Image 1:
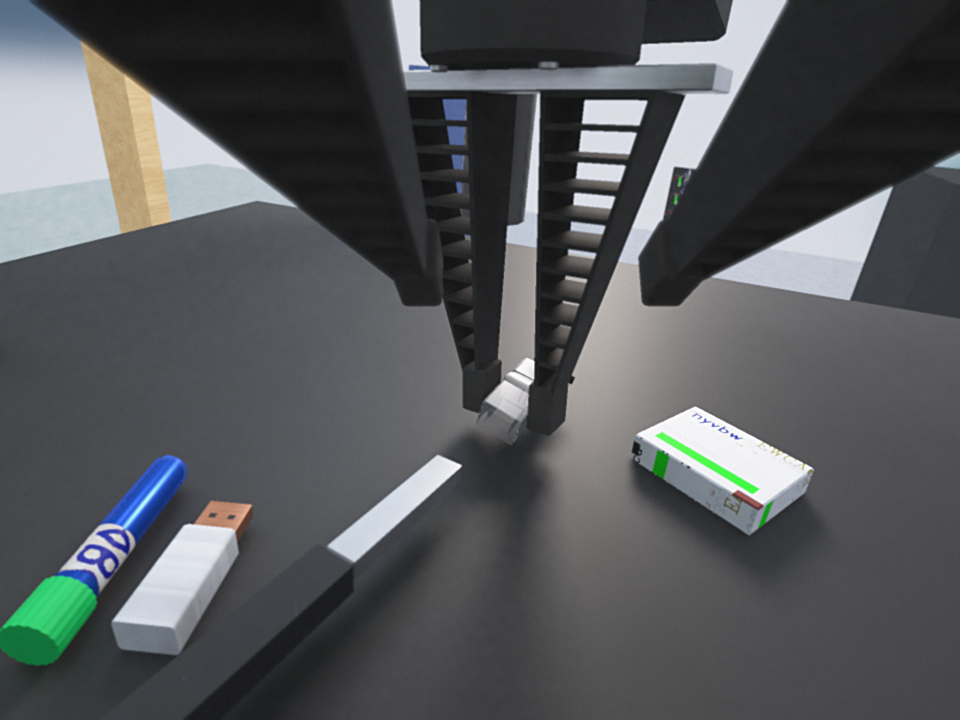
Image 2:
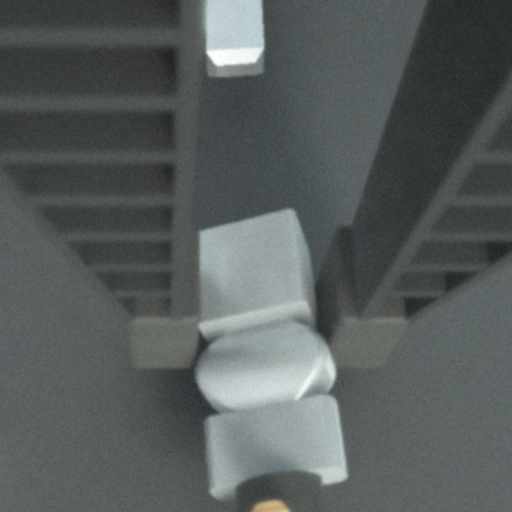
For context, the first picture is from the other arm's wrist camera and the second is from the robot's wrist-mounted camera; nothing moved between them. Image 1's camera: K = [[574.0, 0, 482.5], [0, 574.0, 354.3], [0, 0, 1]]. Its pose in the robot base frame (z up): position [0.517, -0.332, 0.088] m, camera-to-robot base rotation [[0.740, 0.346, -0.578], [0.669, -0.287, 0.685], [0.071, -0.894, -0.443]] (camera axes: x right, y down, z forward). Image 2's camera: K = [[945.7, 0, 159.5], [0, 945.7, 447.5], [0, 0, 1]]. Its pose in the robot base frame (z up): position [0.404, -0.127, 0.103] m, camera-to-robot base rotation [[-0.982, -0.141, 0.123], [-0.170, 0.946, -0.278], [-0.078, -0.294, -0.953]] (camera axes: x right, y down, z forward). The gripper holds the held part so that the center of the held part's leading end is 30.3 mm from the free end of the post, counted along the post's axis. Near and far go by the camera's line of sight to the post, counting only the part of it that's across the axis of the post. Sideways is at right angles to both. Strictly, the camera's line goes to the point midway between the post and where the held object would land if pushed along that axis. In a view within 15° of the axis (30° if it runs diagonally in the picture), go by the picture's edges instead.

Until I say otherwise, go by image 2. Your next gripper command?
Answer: Swing the held part's back end 3° left and 5° farther from the camera, pivoting on its leading end. Twist it 15° clockwise, as seen from its back end. Move the held part 1.1 mm left and 0.7 mm closer to the camera. Then slide it straight on.

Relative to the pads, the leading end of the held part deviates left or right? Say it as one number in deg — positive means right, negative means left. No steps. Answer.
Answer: -3

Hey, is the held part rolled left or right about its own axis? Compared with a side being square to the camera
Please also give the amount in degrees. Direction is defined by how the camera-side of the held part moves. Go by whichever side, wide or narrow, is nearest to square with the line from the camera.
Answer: Left, 10°

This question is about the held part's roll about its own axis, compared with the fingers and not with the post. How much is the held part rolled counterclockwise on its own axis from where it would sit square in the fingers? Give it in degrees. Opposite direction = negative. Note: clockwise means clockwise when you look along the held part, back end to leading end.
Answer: +19

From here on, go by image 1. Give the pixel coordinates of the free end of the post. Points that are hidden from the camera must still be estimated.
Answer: x=451, y=465

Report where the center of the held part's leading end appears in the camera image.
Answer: x=497, y=423

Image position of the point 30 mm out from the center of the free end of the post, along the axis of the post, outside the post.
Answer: x=500, y=423

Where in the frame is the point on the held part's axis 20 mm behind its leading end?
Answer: x=521, y=395

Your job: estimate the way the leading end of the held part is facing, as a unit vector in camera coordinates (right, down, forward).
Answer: [-0.48, 0.44, -0.76]

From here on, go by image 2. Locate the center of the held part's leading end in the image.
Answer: x=250, y=242

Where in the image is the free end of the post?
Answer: x=235, y=69

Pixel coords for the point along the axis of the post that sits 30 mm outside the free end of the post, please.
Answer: x=243, y=239

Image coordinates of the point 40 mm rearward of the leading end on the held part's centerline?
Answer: x=279, y=495

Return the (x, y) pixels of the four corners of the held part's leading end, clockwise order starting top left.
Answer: x=188, y=232, x=293, y=206, x=309, y=252, x=212, y=275

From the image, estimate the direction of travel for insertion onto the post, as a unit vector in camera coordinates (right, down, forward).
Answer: [-0.01, -0.96, 0.30]

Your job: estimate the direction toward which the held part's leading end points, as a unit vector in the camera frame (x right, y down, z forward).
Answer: [-0.06, -0.92, 0.39]

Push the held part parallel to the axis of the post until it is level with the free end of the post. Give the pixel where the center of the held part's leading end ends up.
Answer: x=242, y=72

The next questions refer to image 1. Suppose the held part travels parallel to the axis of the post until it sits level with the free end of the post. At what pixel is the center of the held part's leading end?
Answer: x=448, y=466
